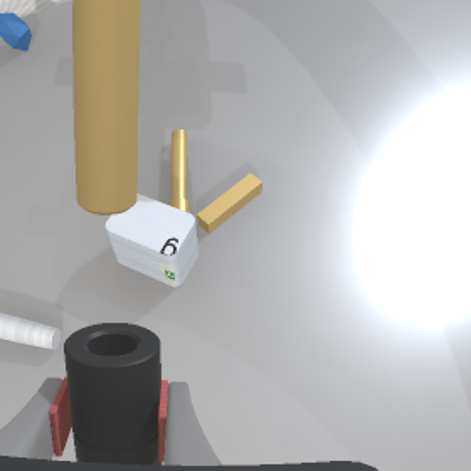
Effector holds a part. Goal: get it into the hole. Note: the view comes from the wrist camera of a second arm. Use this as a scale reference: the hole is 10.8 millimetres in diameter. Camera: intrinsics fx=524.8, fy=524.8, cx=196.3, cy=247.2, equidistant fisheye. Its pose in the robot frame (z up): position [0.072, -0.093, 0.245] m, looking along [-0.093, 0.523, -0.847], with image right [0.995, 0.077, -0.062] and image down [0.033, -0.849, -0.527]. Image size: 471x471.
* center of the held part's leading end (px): (107, 204)
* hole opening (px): (112, 342)
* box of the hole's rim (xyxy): [86, 331, 137, 354]
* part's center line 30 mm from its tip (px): (106, 16)
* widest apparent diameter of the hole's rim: 51 px
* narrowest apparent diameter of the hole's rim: 23 px
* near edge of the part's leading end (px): (107, 215)
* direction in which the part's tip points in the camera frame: [-0.05, 0.87, 0.49]
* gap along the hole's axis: 32.4 mm
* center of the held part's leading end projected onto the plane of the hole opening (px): (114, 378)
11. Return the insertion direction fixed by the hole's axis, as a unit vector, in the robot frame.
[-0.01, -0.67, -0.75]
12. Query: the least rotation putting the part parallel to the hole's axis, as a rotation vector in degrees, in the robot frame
[-12, -2, 2]
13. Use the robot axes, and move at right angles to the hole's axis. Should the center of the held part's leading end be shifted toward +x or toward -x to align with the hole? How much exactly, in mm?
-x, 4.0 mm
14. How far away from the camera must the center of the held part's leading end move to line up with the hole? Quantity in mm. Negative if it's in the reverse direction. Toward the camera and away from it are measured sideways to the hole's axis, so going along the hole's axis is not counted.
15.0
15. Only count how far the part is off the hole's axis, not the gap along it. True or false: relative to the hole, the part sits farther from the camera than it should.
False
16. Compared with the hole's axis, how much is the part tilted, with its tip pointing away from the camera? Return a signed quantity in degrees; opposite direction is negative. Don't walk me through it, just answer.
13
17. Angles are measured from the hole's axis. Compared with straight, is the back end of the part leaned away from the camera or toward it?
Toward the camera
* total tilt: 13°
